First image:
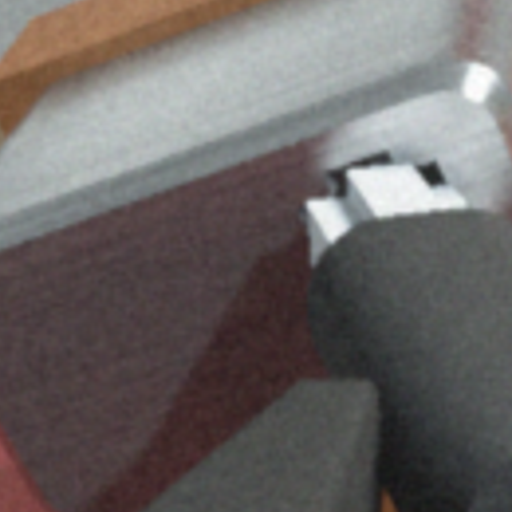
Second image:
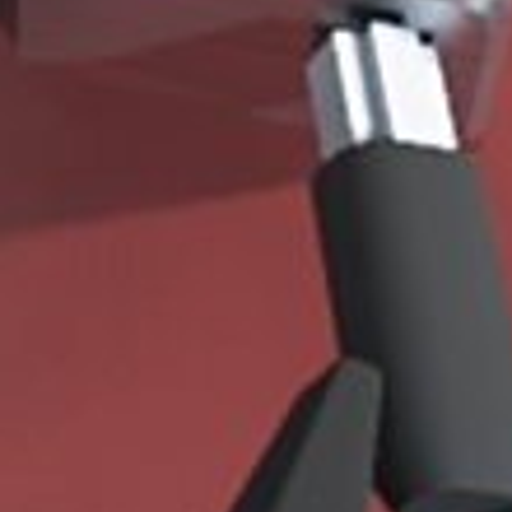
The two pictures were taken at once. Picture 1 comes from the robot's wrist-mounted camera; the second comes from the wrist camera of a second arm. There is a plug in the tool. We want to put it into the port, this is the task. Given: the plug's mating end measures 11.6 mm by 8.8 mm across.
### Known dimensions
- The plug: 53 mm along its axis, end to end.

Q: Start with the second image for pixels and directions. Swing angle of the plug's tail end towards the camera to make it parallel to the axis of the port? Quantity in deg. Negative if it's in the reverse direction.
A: 0.8

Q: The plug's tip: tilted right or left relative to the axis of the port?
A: left

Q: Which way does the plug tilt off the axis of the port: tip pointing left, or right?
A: left

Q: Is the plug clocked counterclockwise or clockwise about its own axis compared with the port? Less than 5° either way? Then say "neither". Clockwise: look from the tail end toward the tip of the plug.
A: clockwise

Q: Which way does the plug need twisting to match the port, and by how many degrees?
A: Counterclockwise, 20.8°

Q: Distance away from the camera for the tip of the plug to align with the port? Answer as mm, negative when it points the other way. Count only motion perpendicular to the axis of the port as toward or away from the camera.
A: 0.2

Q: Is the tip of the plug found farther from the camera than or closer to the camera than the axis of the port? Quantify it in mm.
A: closer, 0.2 mm

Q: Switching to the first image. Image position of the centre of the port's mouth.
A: (384, 223)

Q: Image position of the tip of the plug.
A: (381, 232)

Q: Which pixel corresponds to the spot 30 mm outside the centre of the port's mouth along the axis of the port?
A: (341, 405)

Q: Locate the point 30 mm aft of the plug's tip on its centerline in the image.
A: (472, 369)

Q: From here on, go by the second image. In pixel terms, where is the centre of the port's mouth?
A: (372, 40)

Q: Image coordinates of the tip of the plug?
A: (369, 55)

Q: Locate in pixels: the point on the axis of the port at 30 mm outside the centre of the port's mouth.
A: (323, 275)

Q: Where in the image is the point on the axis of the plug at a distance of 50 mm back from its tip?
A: (453, 482)

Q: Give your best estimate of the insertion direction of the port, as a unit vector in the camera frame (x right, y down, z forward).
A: [0.25, -0.77, 0.58]

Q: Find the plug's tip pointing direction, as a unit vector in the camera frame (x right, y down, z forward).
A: [-0.07, -0.81, 0.59]

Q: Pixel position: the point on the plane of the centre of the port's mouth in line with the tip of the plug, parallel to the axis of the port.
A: (372, 40)

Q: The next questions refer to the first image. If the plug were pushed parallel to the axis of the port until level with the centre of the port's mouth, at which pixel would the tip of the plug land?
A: (384, 221)
